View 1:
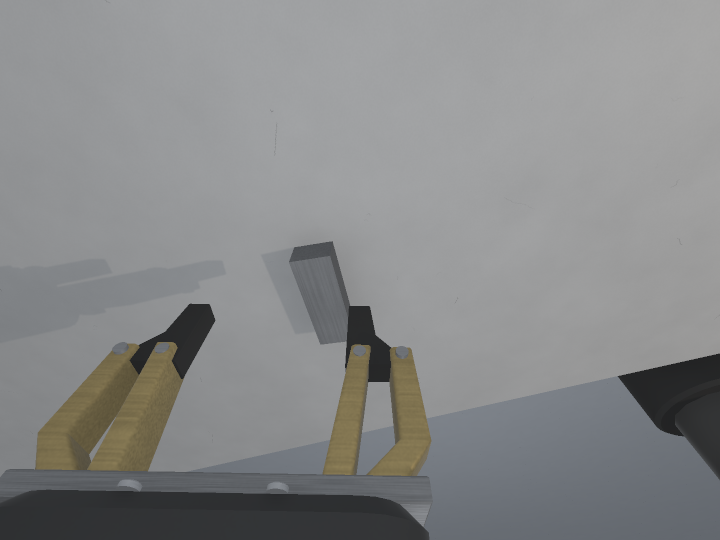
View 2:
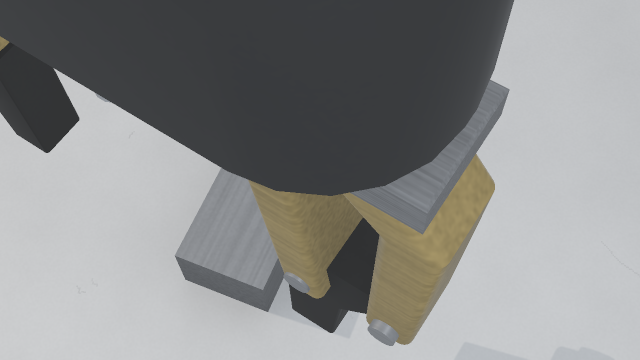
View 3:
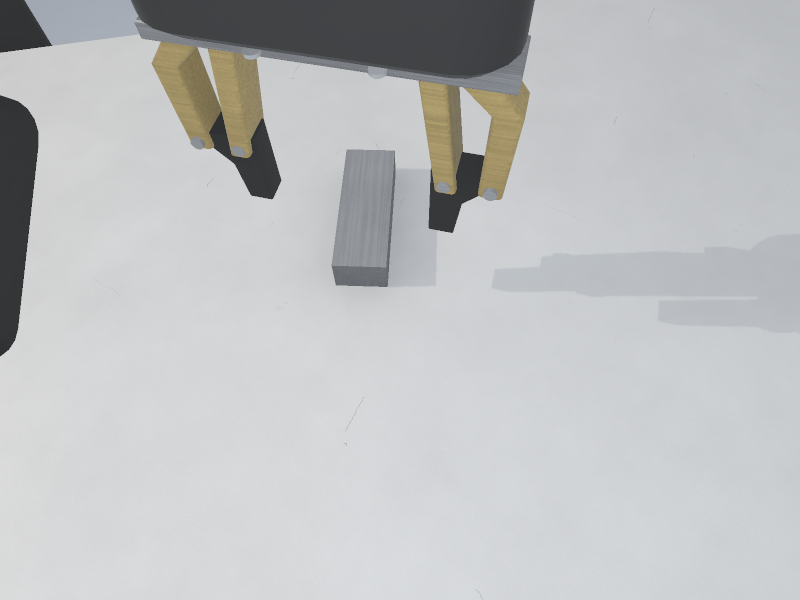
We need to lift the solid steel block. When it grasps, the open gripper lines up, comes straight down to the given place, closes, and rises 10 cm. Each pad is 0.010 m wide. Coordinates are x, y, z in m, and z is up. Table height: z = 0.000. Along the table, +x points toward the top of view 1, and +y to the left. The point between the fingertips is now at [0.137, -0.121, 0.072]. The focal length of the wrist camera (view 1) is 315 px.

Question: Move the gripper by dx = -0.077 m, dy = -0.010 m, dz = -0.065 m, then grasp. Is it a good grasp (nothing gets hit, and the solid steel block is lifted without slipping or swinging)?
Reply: Yes.

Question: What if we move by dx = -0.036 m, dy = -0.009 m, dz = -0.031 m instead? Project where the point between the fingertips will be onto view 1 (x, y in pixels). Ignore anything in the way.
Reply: [316, 322]

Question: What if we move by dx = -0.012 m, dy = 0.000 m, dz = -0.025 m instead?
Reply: [294, 297]
